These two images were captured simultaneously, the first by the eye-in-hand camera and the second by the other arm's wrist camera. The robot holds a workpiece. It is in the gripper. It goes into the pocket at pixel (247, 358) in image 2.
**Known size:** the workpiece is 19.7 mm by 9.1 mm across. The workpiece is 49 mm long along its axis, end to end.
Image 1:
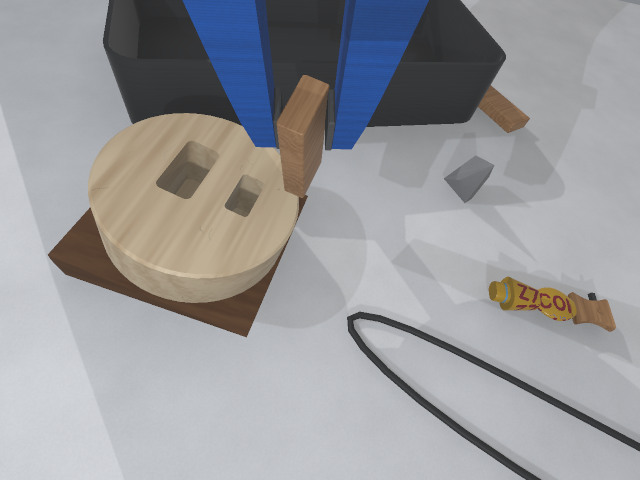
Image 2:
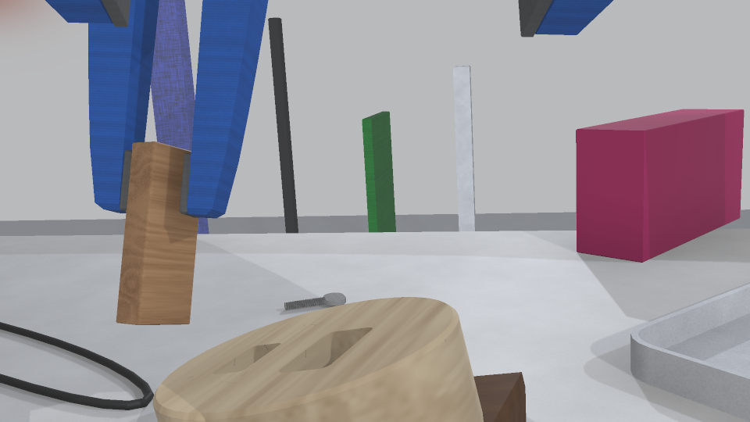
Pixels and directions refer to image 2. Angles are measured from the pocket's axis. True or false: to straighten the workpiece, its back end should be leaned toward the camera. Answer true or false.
true
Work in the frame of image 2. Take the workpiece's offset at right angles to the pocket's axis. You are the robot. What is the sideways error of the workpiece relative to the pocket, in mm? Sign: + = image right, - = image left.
-22 mm
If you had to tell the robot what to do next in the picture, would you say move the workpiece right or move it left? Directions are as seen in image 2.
I'd say move it right.
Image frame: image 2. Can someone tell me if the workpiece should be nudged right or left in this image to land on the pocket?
It should be nudged right.
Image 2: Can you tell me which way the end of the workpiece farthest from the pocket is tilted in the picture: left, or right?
Right
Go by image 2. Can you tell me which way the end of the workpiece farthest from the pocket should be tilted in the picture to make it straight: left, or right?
Left
